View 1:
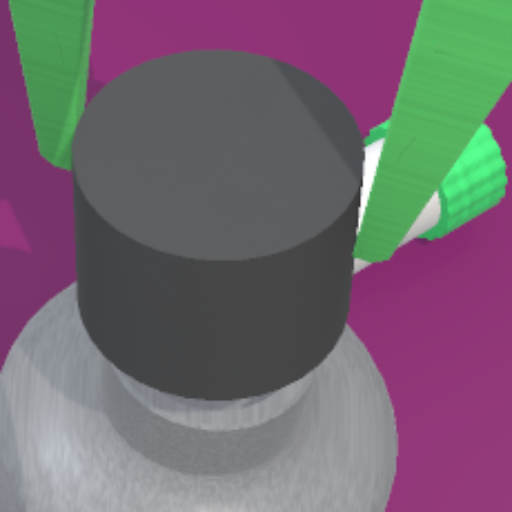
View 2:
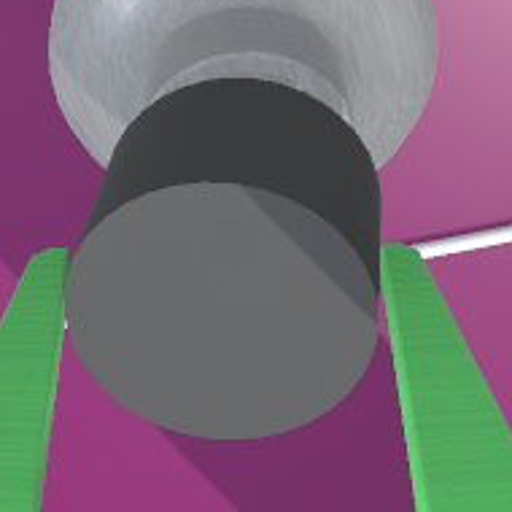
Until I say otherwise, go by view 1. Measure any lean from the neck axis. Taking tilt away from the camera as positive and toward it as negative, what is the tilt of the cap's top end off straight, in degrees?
+6°
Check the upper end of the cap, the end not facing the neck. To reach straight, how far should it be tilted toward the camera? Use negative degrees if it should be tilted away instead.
6°
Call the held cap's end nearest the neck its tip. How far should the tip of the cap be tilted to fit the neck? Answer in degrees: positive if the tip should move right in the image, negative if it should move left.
-6°
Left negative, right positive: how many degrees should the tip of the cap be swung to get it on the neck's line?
-6°
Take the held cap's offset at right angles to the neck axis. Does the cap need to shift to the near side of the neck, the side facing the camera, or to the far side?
far
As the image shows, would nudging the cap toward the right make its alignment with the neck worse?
No
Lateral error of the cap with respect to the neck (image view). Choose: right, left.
Left
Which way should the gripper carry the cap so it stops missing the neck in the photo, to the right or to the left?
It should carry it to the right.
